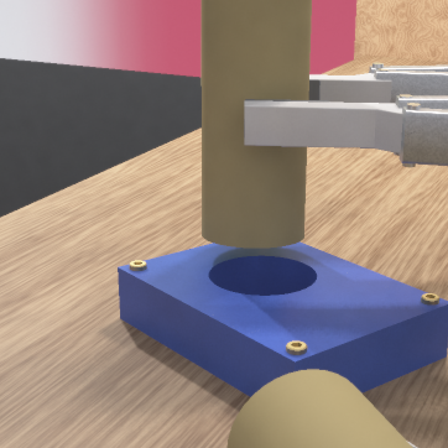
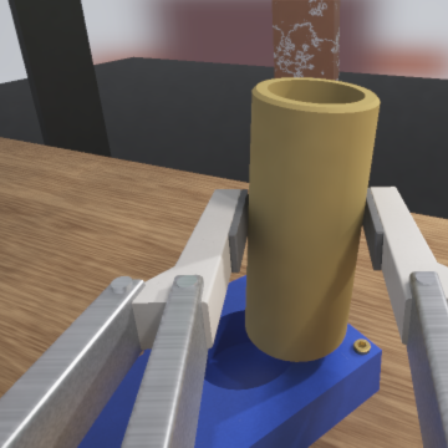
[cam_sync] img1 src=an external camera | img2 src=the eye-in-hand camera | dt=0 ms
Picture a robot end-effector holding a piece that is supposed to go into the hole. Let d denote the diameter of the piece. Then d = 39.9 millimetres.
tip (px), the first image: (253,235)
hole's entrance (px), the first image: (263,274)
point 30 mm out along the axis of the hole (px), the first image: (264,197)
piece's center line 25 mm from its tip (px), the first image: (254,171)
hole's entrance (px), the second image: (246,345)
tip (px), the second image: (296,320)
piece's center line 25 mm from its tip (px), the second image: (300,268)
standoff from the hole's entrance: 8.7 mm
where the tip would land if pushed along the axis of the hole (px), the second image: (296,337)
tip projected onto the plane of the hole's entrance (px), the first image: (252,256)

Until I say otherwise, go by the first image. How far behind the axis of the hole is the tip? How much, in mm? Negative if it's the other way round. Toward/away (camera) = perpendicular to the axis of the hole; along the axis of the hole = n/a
19.7

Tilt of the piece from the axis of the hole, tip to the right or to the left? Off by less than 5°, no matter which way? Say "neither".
neither

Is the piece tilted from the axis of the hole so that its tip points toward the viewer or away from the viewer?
toward

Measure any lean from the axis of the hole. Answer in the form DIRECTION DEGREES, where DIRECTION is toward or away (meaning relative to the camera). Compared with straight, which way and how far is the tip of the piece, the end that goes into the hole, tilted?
toward 5

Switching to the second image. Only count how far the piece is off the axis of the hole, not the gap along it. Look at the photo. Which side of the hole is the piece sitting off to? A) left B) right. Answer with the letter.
B

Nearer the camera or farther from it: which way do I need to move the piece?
Nearer the camera.

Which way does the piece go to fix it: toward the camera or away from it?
Toward the camera, 1.3 mm.
